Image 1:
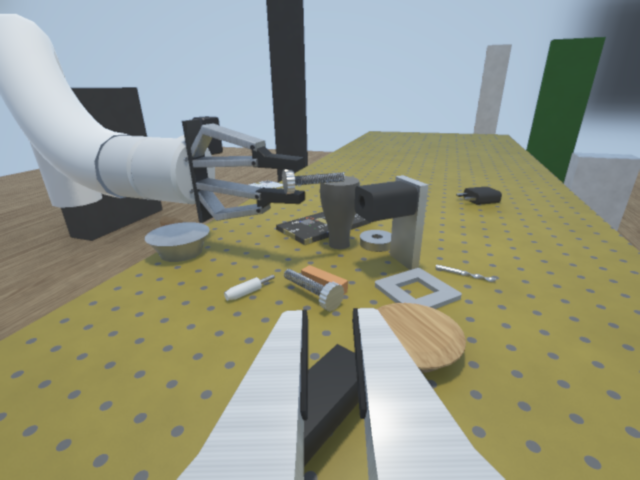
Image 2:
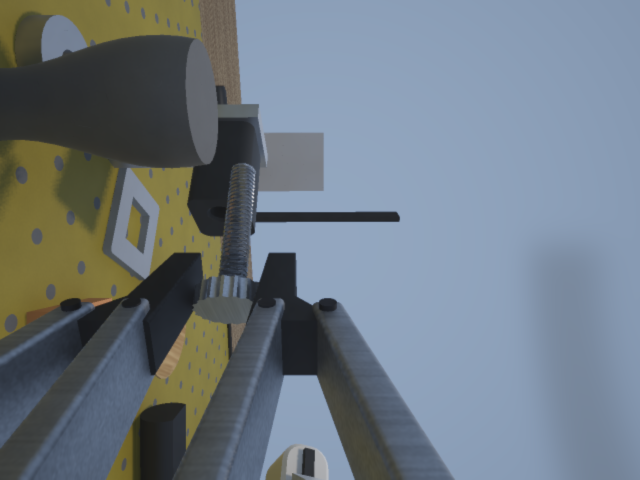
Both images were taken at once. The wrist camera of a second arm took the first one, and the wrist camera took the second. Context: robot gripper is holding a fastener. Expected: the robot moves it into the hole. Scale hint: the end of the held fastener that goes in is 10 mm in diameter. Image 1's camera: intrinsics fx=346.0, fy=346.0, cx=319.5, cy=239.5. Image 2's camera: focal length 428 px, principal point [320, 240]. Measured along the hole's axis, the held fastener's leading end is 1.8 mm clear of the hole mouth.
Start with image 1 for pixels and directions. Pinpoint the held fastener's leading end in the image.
[343, 177]

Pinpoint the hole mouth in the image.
[361, 202]

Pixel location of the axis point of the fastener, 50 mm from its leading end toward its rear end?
[295, 180]

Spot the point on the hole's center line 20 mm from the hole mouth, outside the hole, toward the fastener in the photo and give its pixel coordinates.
[342, 204]

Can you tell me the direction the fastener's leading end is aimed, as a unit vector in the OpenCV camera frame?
[0.95, -0.13, 0.29]

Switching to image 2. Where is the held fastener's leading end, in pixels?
[243, 170]

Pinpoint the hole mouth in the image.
[222, 214]

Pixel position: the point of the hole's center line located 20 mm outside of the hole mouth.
[217, 251]

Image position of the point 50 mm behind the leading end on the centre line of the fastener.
[232, 282]

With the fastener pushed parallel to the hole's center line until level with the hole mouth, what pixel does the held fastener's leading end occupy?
[243, 167]

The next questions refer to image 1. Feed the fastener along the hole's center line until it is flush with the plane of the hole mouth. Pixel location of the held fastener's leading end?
[344, 176]

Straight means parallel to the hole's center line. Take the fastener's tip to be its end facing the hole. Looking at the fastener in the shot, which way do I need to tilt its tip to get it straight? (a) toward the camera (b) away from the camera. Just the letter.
b

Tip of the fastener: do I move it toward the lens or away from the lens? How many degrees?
Away from the lens, 3.2°

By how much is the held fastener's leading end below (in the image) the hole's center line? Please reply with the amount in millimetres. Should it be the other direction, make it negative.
-26.3

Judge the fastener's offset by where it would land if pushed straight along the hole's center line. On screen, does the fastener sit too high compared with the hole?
Yes

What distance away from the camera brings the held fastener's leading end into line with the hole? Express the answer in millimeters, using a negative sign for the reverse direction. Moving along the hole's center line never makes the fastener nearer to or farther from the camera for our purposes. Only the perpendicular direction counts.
-29.9

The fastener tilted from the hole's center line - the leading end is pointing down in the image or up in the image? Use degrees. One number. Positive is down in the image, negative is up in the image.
1.9
